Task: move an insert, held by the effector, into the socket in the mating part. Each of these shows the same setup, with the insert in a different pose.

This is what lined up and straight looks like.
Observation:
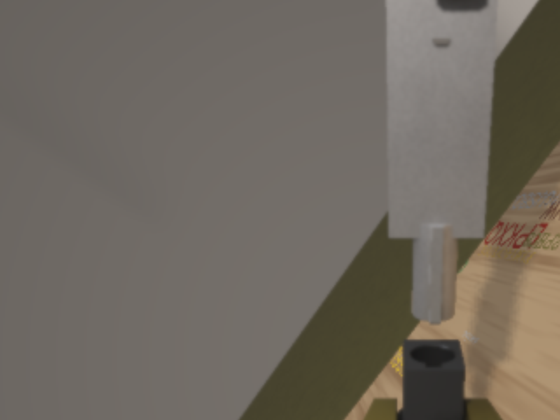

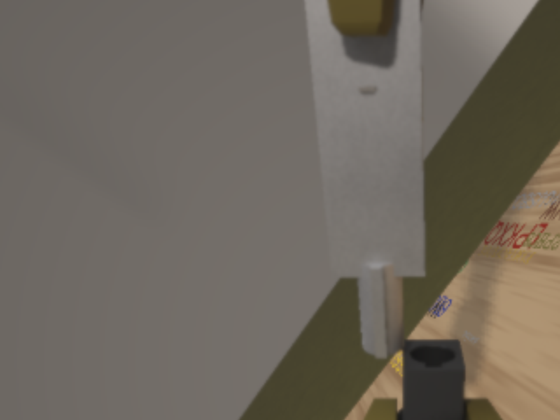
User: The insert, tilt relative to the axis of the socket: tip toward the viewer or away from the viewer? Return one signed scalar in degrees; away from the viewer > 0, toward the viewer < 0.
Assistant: +3

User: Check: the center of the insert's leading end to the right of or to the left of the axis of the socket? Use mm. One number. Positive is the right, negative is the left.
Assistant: -11.9

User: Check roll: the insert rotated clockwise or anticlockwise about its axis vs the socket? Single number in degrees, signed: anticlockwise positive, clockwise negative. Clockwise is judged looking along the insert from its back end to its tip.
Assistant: -3
